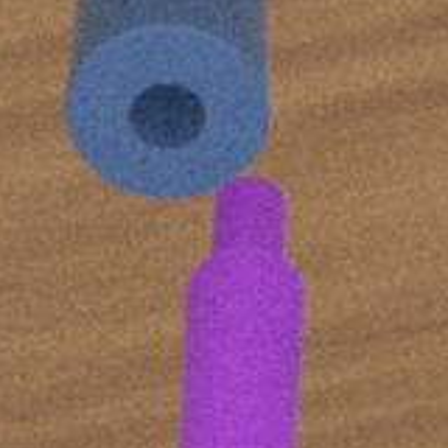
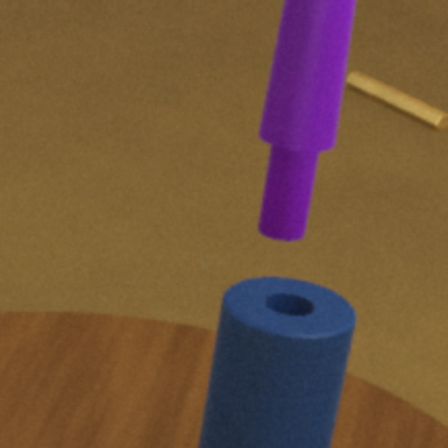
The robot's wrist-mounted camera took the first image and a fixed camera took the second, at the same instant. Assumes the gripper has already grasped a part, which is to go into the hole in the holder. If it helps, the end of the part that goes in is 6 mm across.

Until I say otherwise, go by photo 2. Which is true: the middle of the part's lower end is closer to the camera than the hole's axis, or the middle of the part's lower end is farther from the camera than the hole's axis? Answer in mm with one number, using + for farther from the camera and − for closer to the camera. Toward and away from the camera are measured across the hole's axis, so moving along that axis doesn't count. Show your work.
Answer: Photo 2: tip at (280, 232), hole at (289, 304)
Photo 1: tip at (250, 204), hole at (167, 116)
Let g be the gap along the axis, d the offset away from photo 2's camera, and s the offset to the right in photo 2
s ≈ -2.8 mm
In photo 2 it looks 8.8 mm out along the axis: 0.91 g + 0.42 d = 8.8
In photo 1 it looks 7.2 mm across the axis (right is positive): -0.94 d - 0.35 s = 7.2
Solving: g = 12.7 mm, d = -6.6 mm
Final answer: -6.6
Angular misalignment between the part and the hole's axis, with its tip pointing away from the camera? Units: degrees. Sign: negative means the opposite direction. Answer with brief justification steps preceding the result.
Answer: Tip at (280, 232)
20 mm back along its center line: (306, 78)
If it were straight, that would be at (307, 81)
The difference has a component of 2.5 px farther from the camera
At about 2.61 px/mm, that's 2.5 / 2.61 = 1.0 mm
Its tail end leans asin(1.0 / 20) = 3° that way, so its tip points closer to the camera
Final answer: -3
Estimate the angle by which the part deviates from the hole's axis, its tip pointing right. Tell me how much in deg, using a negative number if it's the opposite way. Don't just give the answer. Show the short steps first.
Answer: Tip at (280, 232)
20 mm back along its center line: (306, 78)
If it were straight, that would be at (307, 81)
The difference has a component of 1.5 px left
At about 8.27 px/mm, that's 1.5 / 8.27 = 0.2 mm
Its tail end leans asin(0.2 / 20) = 1° that way, so its tip points right
Final answer: 1
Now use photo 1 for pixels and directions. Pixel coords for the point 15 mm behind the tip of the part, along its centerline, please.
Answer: (244, 316)
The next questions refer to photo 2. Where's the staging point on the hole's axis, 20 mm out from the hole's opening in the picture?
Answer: (315, 163)
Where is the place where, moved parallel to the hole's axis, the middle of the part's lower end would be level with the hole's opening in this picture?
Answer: (264, 322)
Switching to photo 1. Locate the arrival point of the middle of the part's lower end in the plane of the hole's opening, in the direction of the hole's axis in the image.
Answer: (249, 122)
